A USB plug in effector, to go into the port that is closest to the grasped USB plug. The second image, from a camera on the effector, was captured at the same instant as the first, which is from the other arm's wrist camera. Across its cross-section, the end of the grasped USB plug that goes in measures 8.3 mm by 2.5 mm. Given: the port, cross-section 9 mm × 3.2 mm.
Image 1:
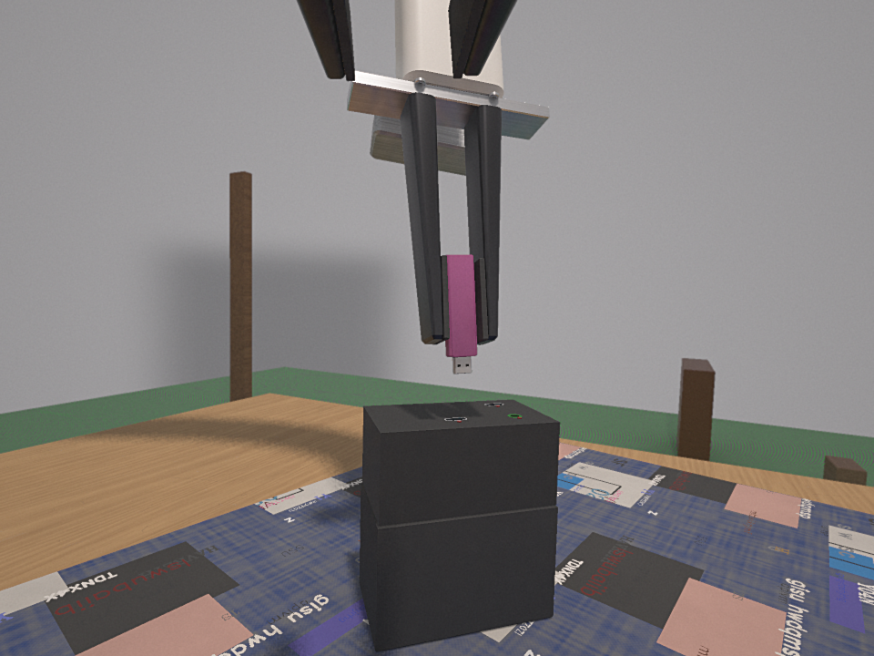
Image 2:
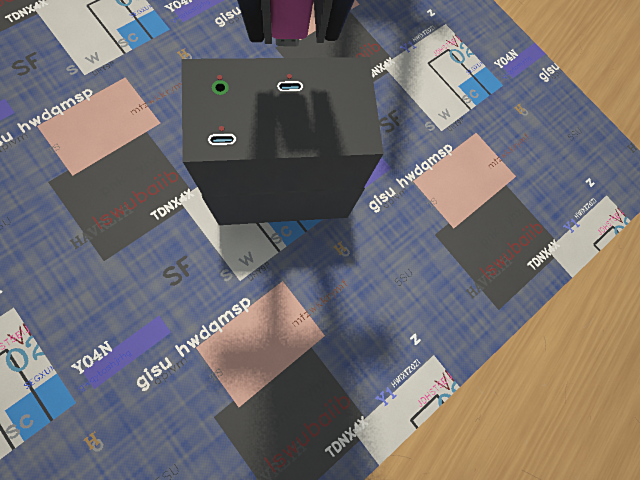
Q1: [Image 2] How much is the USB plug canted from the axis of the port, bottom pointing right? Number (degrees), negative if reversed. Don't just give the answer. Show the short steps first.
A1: Bottom at (287, 43)
10 mm back along its center line: (289, 23)
If it were straight, that would be at (287, 20)
The difference has a component of 1.4 px right
At about 3.1 px/mm, that's 1.4 / 3.1 = 0.5 mm
Its back end leans asin(0.5 / 10) = 3° that way, so its bottom points left
Final answer: -3
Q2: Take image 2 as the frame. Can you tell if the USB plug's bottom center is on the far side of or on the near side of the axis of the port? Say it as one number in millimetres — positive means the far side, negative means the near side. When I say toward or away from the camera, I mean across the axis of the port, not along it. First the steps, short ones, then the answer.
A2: Image 2: bottom at (287, 43), port at (290, 86)
Image 1: bottom at (462, 373), port at (455, 419)
Let g be the gap along the axis, d the offset away from image 2's camera, and s the offset to the right in image 2
s ≈ -1.5 mm
In image 2 it looks 13.8 mm out along the axis: 0.58 g + 0.81 d + 0.01 s = 13.8
In image 1 it looks 18.8 mm out along the axis: 0.97 g - 0.25 d - 0.06 s = 18.8
Solving: g = 20.0 mm, d = 2.7 mm
Final answer: +2.7
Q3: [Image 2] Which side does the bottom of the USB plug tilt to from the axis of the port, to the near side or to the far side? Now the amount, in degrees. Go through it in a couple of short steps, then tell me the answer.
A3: If it were straight, the USB plug would be seen about 41° from end-on
It's seen about 35° from end-on
Its back end leans 41 - 35 = 6° to the near side, so its bottom points to the far side
Final answer: 6° to the far side
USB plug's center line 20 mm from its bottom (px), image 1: (460, 325)
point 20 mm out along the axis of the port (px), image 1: (457, 372)
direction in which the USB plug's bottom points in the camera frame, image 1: [0.04, 1.00, -0.02]
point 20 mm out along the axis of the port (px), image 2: (291, 50)
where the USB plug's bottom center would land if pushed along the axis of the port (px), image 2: (286, 80)
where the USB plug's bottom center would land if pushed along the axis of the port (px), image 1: (460, 420)
